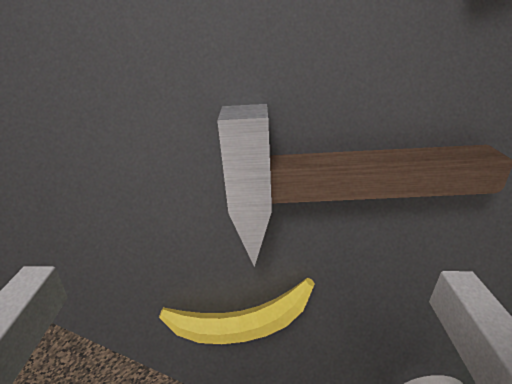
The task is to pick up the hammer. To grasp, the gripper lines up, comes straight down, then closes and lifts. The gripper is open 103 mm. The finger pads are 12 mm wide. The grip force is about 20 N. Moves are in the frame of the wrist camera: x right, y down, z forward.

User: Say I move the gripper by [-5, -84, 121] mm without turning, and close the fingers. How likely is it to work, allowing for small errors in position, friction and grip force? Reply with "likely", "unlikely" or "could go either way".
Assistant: could go either way

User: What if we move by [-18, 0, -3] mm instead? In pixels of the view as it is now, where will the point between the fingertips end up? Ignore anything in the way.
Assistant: [179, 288]

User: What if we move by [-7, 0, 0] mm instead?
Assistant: [221, 285]

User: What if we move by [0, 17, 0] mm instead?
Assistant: [248, 348]
